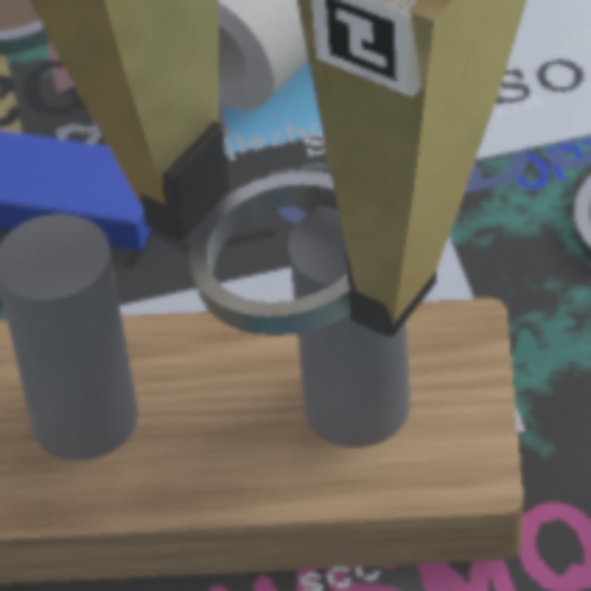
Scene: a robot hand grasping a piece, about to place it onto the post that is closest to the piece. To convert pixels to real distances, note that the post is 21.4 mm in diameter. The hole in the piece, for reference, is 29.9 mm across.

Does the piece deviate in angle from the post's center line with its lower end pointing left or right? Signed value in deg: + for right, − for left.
6.5

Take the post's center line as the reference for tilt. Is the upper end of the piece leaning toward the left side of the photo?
Yes

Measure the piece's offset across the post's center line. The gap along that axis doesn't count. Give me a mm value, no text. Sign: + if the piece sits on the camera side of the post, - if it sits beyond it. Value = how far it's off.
6.0

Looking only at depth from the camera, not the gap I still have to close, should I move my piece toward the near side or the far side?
Toward the far side.

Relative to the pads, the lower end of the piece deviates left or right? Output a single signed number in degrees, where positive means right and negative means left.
6.8

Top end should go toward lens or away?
toward
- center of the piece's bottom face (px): [292, 262]
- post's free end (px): [345, 242]
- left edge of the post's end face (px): [288, 247]
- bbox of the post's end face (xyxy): [288, 201, 402, 285]
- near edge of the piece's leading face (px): [297, 335]
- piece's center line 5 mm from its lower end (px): [287, 243]
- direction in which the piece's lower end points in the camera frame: [0.14, 0.76, 0.64]
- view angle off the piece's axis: 45.5°
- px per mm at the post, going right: 5.3
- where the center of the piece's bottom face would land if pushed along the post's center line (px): [293, 271]
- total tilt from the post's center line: 7.1°
